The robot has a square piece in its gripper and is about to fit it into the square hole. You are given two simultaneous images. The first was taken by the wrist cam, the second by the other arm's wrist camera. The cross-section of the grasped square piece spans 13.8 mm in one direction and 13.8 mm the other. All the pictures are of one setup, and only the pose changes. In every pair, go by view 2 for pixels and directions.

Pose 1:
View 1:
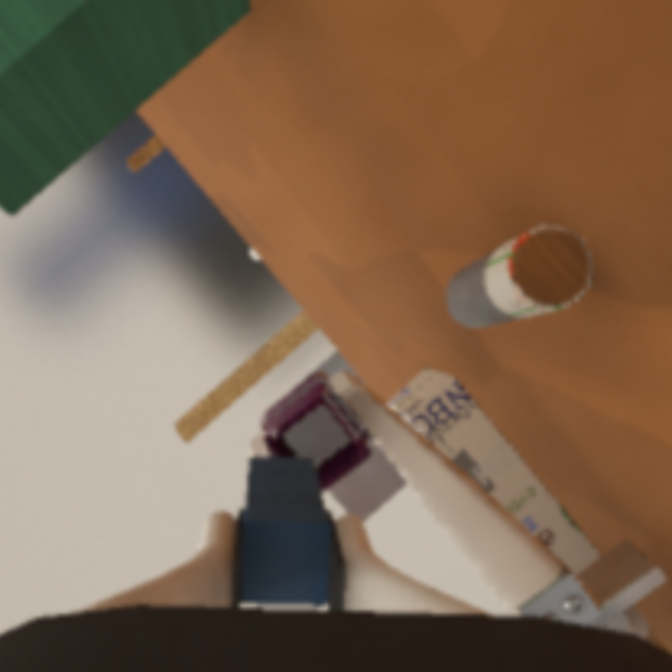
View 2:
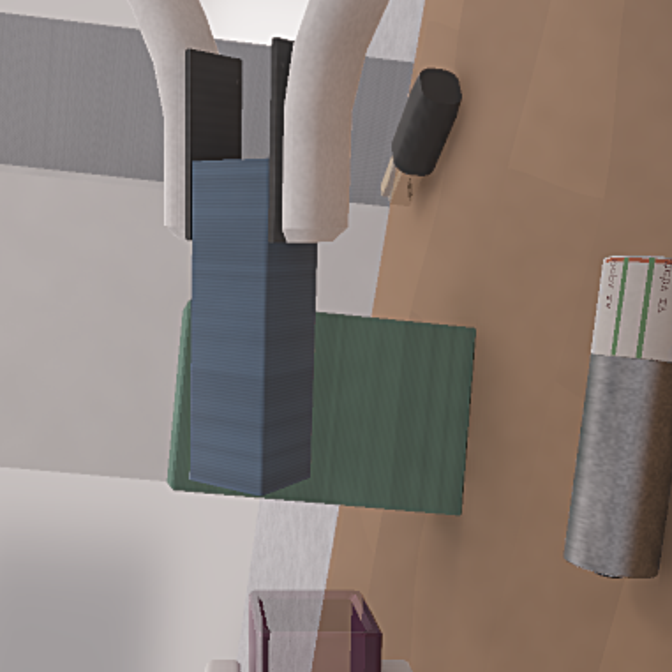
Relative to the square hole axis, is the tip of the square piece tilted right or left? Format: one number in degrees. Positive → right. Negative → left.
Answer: -1
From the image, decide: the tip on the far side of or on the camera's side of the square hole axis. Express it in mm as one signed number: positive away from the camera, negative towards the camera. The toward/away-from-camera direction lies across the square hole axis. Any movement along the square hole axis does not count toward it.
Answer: +0.1

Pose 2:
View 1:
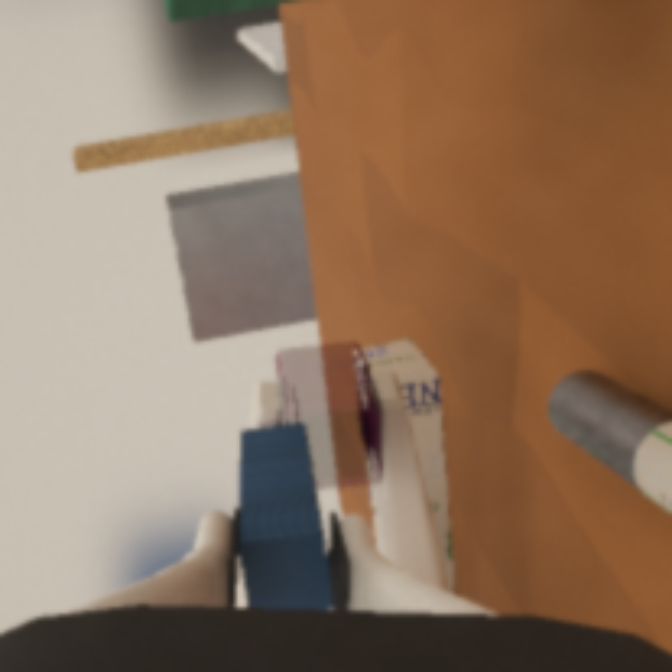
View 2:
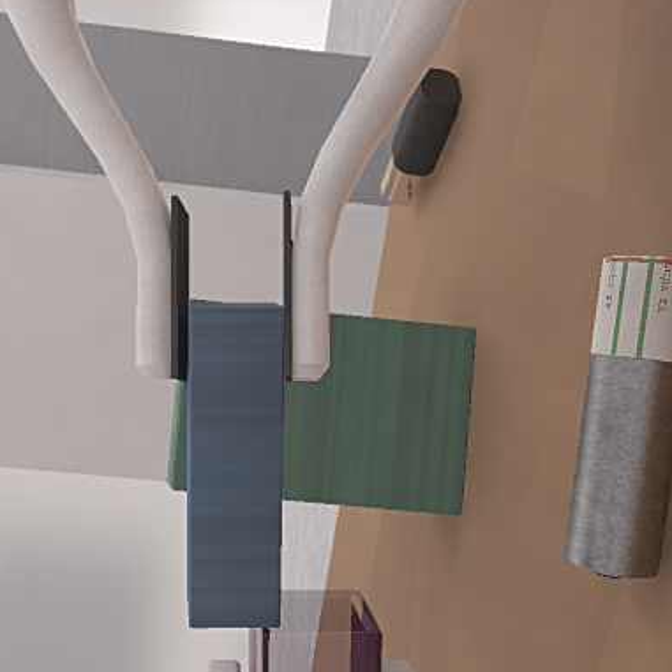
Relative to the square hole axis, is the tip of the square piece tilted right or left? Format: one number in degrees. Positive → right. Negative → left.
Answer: 0
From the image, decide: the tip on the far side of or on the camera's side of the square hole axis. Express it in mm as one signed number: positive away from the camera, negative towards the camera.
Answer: -1.7

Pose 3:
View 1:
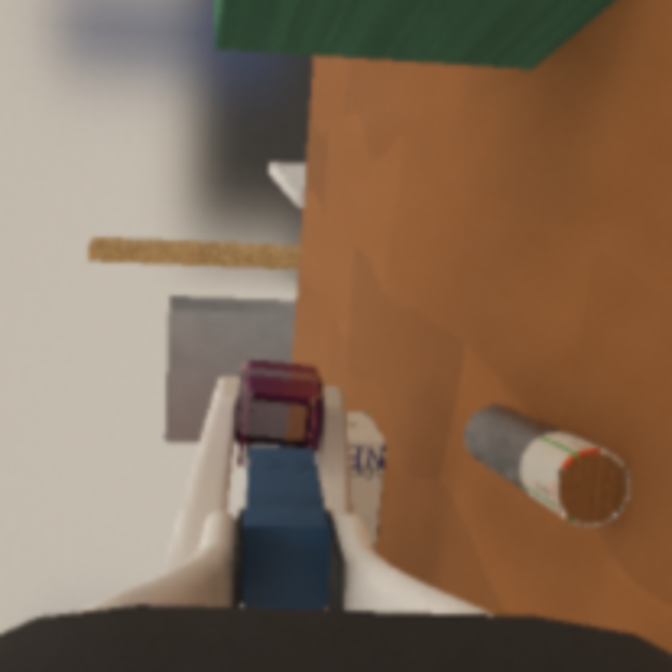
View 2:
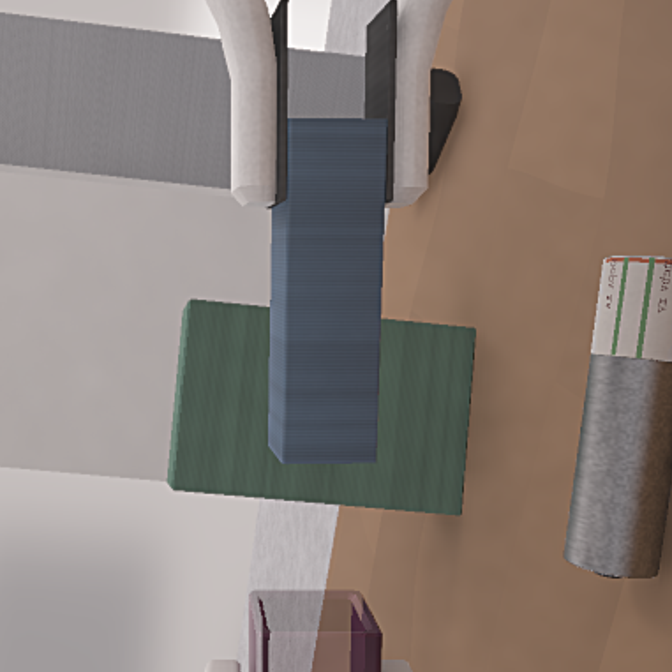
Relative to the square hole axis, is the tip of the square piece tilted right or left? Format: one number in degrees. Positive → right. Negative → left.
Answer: 0
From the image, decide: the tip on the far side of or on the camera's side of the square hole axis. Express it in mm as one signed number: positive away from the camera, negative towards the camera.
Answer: -3.1

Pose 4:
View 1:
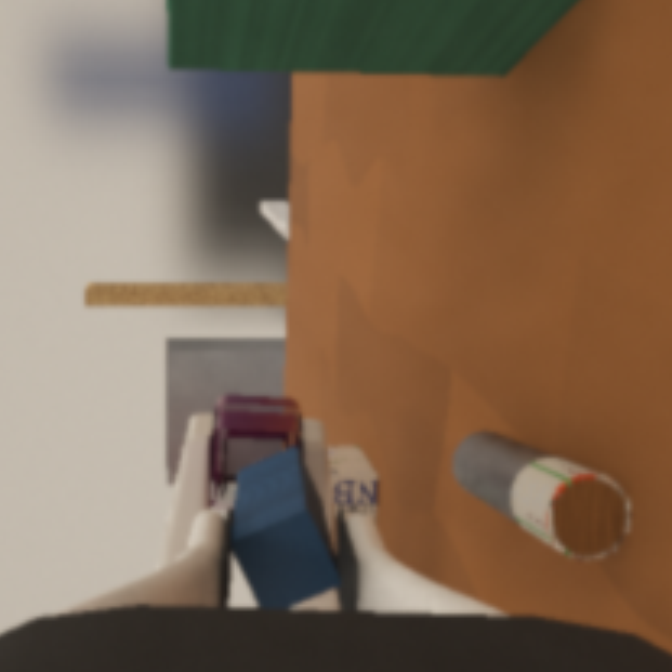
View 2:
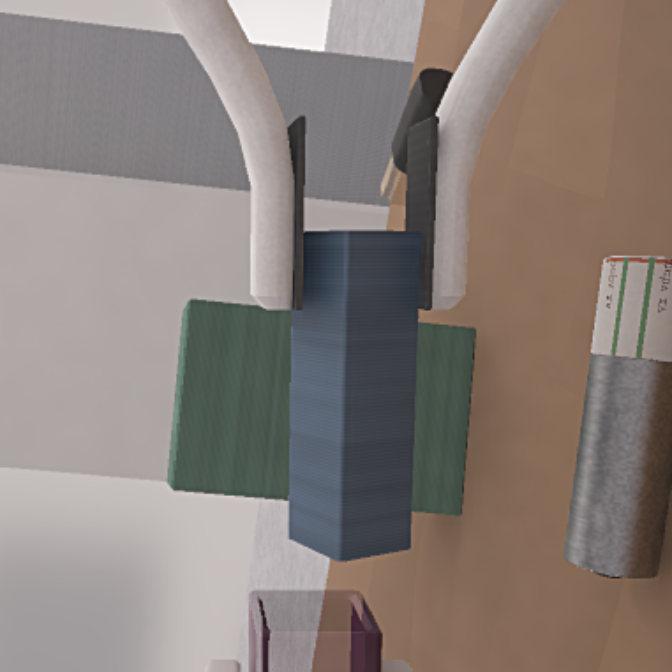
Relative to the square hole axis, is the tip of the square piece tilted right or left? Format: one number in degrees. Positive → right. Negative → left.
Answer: 0
